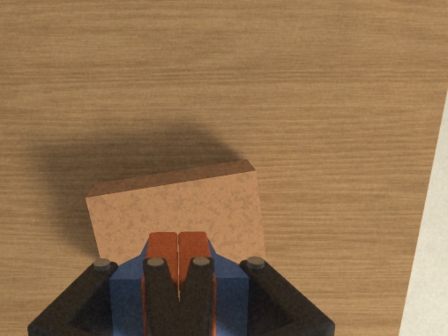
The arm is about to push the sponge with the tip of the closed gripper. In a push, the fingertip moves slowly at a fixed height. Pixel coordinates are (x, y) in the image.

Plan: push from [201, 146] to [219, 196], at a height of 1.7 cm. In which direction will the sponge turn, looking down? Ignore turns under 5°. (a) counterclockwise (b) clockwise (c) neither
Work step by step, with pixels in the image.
In the image, it goes mostly down.
The center of mass is at [178, 225].
The push's line passes right of the center of mass.
Pushing down, right of the center of mass, turns it clockwise.
Answer: b
